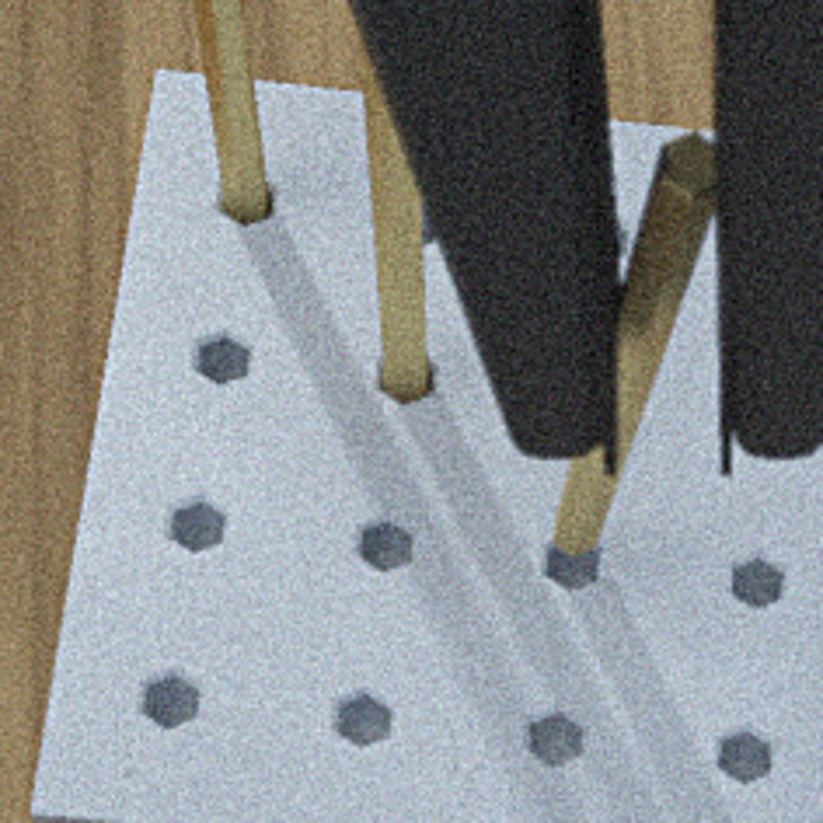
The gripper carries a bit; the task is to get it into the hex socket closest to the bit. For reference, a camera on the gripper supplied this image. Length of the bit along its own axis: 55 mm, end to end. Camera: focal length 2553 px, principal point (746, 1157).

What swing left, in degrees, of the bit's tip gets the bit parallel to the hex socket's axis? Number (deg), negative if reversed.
-5
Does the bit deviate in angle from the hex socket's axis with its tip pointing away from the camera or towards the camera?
Away
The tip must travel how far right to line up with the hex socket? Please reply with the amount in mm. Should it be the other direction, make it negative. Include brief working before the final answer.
Tip at (574, 534), hex socket at (572, 562)
Gap along the axis ≈ 2.5 mm
Pushed straight in, it lands at (573, 554)
Its miss has a component of 0.5 px right
Scale that way ≈ 15.35 px/mm
Offset = 0.5 / 15.35 = 0.0 mm
=> 0.0
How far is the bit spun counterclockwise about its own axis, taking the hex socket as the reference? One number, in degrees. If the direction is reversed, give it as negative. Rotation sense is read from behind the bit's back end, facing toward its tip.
+4
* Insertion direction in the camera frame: [-0.09, 0.32, 0.94]
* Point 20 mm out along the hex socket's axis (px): (581, 375)
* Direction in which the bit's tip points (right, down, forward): [-0.16, 0.05, 0.99]
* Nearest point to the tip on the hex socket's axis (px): (573, 541)
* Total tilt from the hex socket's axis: 16°
